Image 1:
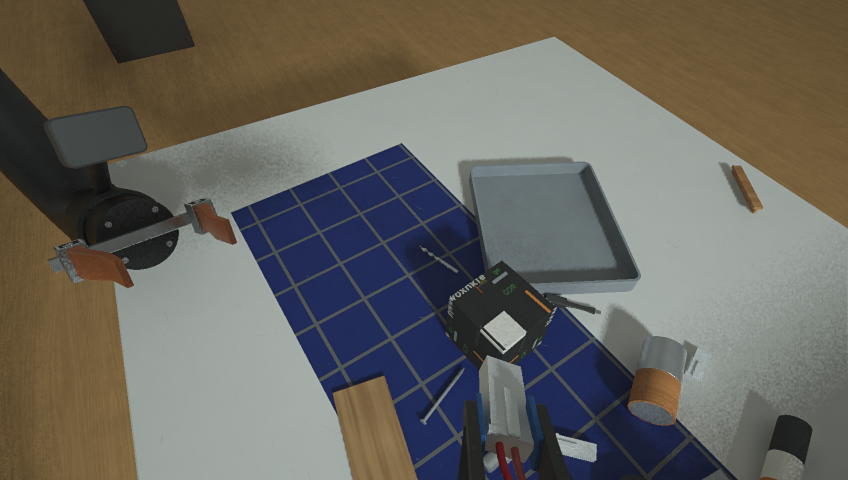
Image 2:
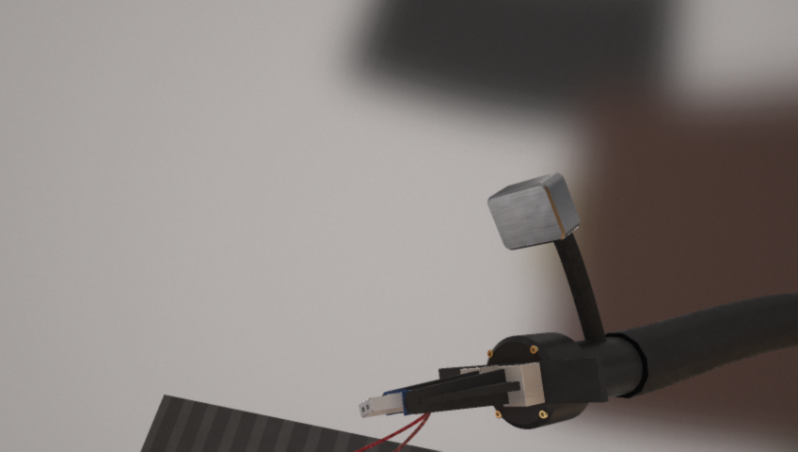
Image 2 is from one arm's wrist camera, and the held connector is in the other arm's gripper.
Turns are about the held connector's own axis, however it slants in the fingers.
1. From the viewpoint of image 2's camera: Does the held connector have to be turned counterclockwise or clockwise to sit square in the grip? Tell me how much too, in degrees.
Clockwise, 17°
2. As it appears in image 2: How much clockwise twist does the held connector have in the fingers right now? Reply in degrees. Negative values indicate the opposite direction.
-17
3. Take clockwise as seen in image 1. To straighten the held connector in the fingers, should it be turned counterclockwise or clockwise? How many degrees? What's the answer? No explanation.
Counterclockwise, 17°
